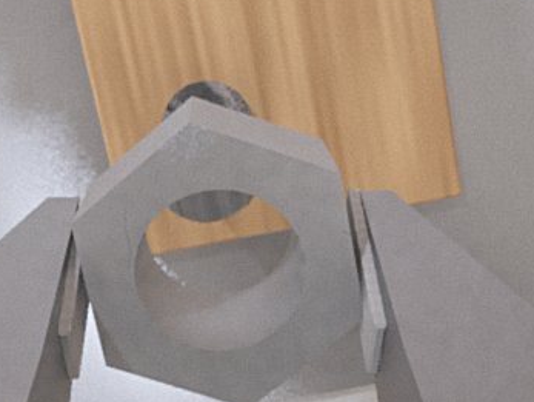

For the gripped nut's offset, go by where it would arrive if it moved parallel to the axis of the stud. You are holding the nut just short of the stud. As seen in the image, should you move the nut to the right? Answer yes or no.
No

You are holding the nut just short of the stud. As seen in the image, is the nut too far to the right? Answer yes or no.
Yes
